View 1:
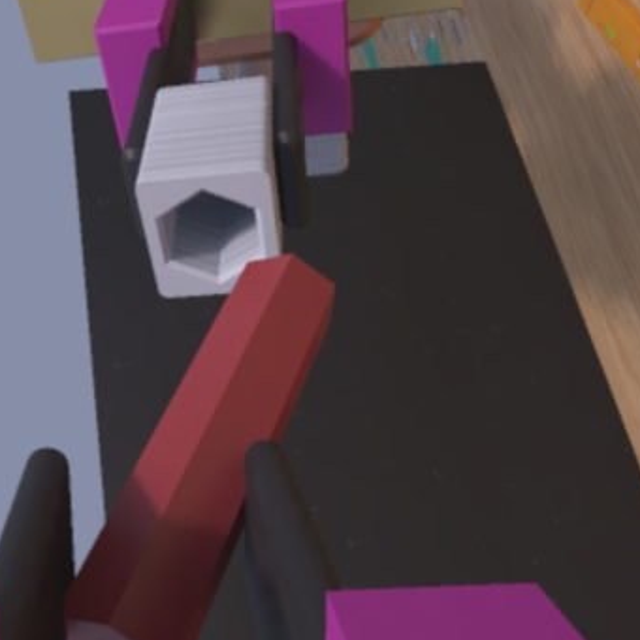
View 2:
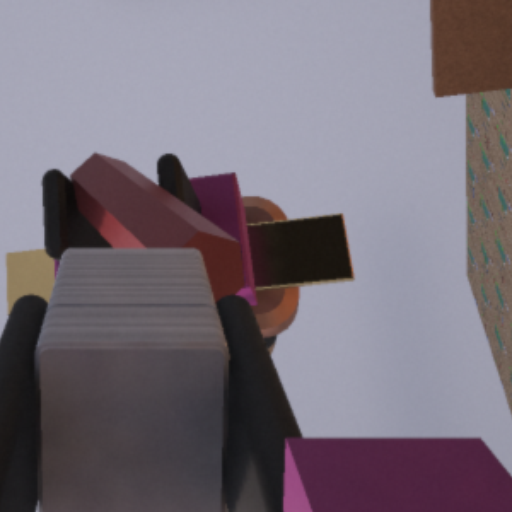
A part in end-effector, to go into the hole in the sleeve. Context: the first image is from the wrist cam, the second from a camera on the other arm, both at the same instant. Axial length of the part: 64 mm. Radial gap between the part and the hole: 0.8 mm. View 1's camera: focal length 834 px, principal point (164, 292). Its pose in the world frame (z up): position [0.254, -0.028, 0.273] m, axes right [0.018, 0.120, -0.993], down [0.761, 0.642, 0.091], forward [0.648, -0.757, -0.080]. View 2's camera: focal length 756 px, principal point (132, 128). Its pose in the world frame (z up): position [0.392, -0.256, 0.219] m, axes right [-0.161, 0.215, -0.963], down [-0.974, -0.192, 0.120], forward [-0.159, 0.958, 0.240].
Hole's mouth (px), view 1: (211, 238)
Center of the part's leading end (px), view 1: (288, 291)
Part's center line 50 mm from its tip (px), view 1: (164, 550)
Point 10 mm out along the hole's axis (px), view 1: (207, 274)
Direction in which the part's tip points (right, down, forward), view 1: [0.41, -0.66, 0.63]
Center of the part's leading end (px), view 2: (205, 275)
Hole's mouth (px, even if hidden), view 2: (132, 322)
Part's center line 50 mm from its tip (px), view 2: (117, 199)
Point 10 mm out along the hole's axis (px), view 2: (132, 299)
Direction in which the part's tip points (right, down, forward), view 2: [0.33, 0.18, -0.93]
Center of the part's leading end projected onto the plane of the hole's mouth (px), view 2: (211, 299)
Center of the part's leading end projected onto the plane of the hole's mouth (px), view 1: (287, 250)

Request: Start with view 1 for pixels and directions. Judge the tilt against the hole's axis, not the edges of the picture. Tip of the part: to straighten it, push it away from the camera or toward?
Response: Away

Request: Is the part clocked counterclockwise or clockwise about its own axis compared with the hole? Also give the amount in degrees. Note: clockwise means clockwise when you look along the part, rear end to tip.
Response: Clockwise, 9 degrees

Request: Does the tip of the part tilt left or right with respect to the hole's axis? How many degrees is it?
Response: Right, 19 degrees

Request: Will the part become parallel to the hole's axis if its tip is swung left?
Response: Yes

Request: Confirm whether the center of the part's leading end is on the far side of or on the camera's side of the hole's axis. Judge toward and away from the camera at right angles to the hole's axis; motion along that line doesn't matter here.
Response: Far side

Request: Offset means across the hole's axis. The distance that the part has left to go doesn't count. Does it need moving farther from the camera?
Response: No.

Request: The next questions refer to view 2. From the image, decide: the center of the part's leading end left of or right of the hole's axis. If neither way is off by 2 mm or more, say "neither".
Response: Right

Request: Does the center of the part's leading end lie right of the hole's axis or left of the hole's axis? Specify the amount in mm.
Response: Right, 13.4 mm

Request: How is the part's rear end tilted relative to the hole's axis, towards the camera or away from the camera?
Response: Towards
